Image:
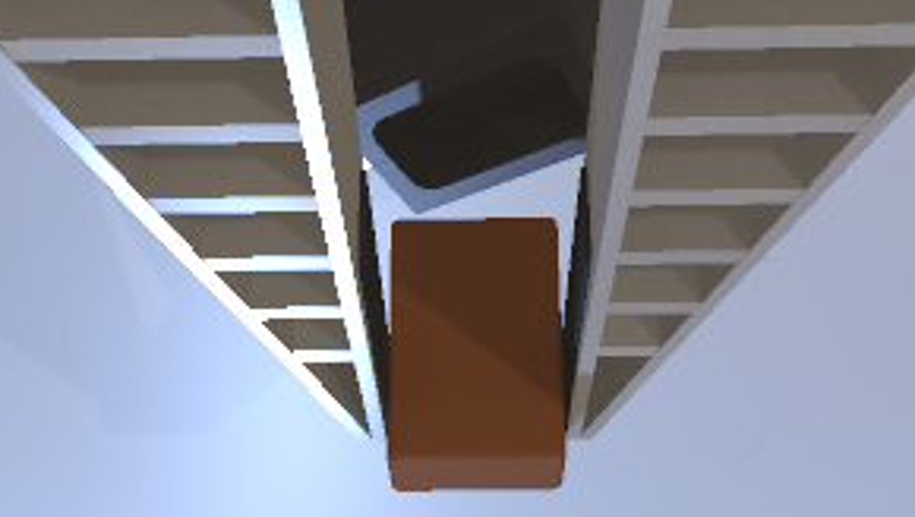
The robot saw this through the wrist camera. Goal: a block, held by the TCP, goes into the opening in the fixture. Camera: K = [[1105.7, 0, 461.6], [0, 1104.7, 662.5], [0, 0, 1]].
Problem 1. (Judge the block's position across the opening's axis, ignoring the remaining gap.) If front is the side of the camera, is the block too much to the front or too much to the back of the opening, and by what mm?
Too much to the back, 11 mm.

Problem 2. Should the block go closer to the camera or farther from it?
Closer

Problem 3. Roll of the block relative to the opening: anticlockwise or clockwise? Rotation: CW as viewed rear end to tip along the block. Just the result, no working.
clockwise

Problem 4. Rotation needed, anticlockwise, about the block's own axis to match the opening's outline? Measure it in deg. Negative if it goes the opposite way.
30

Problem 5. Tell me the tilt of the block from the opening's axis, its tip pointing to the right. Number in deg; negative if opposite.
-3

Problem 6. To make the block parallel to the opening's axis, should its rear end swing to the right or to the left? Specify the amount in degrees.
left, 3°

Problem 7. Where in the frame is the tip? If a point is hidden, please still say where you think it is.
(474, 240)

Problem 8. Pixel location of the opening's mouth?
(479, 128)

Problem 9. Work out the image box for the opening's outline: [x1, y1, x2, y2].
[362, 47, 597, 195]

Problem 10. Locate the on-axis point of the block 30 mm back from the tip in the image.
(476, 447)

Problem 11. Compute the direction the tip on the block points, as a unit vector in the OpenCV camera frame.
[0.00, -0.95, 0.30]

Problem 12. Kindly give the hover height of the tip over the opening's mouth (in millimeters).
8 mm

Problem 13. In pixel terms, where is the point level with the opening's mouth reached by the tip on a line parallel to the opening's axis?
(477, 188)
